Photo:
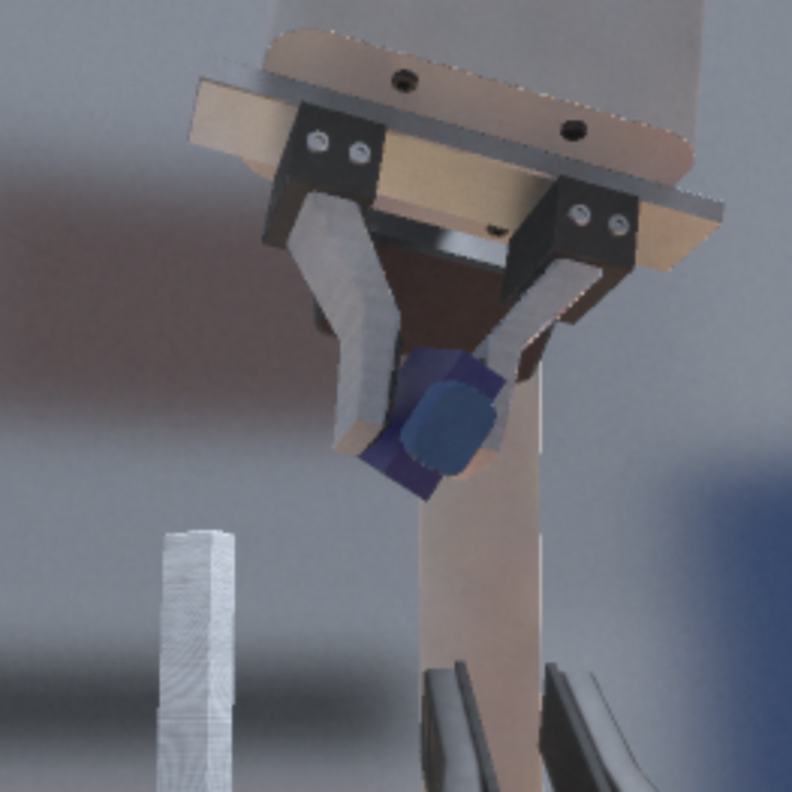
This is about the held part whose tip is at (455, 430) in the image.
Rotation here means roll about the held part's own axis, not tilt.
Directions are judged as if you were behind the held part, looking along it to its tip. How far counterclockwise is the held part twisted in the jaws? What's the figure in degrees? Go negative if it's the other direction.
20
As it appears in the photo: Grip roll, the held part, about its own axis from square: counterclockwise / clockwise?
Clockwise
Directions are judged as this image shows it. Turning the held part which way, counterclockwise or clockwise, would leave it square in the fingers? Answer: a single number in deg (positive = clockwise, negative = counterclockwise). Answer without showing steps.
-20
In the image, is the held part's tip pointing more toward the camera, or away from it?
Toward
